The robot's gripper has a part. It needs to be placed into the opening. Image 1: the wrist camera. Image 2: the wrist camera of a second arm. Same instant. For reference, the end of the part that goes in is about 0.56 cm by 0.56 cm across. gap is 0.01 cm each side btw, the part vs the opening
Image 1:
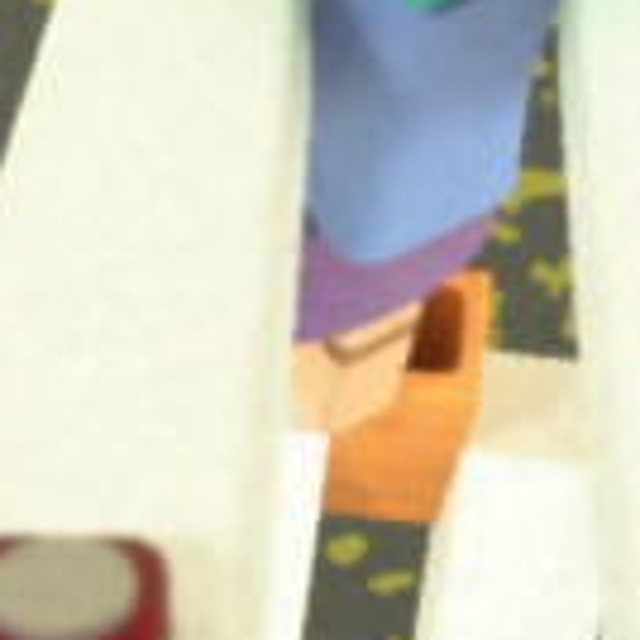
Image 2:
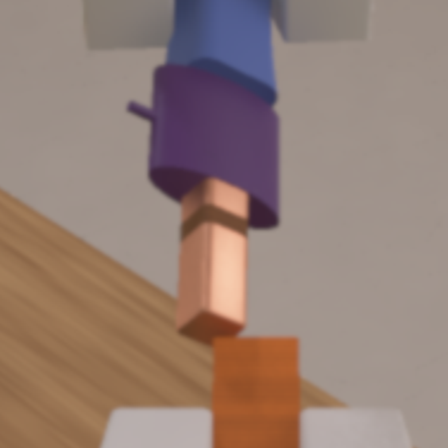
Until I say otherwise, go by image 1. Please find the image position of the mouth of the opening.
(416, 327)
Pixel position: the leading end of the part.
(337, 384)
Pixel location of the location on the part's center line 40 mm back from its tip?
(419, 54)
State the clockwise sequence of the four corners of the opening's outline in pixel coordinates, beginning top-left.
(372, 276), (467, 288), (460, 378), (364, 366)
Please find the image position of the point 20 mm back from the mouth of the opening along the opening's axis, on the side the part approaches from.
(455, 191)
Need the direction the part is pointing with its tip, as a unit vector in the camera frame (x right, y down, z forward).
[-0.11, 0.54, 0.84]
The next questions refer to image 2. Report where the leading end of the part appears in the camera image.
(210, 329)
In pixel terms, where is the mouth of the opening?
(256, 354)
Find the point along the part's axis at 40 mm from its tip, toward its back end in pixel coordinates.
(220, 23)
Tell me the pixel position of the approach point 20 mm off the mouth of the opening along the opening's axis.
(256, 188)
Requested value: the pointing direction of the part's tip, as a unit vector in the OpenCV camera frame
[-0.01, 0.87, -0.49]
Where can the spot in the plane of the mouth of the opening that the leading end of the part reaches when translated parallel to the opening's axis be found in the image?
(210, 333)
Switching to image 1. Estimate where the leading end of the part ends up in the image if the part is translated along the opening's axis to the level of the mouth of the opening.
(336, 386)
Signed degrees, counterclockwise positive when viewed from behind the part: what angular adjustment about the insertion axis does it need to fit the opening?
-36
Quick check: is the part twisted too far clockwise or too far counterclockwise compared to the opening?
counterclockwise
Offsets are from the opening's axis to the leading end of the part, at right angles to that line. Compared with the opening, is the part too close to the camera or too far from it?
Too close
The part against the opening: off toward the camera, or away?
toward the camera
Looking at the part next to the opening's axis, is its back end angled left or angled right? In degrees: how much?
0 deg
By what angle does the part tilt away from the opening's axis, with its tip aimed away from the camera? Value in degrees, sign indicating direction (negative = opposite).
-3
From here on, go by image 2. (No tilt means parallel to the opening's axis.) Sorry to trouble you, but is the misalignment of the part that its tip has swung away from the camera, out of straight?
No
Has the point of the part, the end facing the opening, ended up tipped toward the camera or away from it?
Toward the camera
